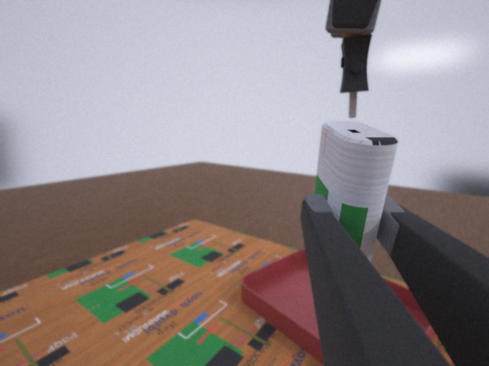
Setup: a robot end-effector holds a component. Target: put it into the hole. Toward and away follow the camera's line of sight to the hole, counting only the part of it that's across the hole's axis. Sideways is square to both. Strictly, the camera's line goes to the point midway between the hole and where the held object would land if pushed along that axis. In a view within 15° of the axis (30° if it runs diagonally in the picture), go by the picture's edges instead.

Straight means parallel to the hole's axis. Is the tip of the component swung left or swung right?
It's swung right.
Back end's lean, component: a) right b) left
b
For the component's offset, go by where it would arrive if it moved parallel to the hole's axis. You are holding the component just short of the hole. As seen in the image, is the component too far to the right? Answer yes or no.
No
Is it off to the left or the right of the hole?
left
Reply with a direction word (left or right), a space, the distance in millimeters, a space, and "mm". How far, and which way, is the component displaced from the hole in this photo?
left 1.2 mm
